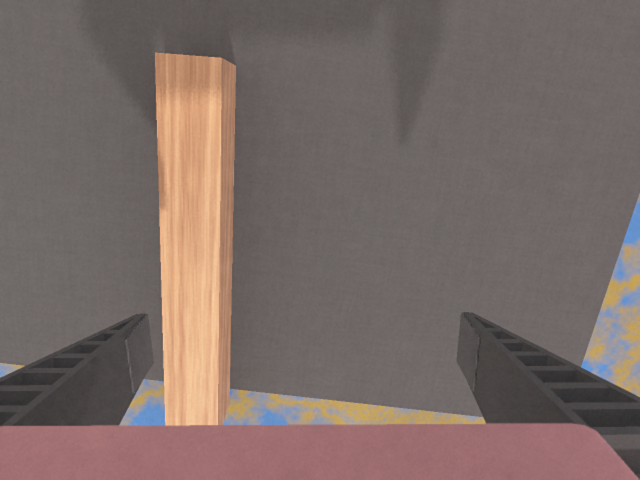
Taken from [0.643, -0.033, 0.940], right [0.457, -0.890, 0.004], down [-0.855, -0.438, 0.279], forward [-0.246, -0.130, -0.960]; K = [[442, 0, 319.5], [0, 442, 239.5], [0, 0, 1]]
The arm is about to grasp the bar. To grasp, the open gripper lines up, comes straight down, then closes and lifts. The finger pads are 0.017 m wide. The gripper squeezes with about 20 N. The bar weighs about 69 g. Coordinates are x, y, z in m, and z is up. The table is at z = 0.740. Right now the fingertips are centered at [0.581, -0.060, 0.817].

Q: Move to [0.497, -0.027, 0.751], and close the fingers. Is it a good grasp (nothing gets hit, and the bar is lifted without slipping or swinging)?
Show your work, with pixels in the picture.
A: Open fingertips: [74, 382] and [269, 381]
Their height above the table: 0.011 m
Way in: clear.
The fingers overlap it by 0.017 m from their tips.
Width at the pads: 0.027 m
Once gripped, the pads press on it about 5° from head-on.
Weight: about 69 g
Center of mass: [199, 261], 0.064 m horizontally from the middle of where it's gripped
The pads can hold that.
Answer: Yes

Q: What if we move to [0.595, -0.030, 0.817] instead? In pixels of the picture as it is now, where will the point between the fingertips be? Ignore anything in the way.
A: [236, 258]

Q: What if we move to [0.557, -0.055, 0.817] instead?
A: [257, 392]
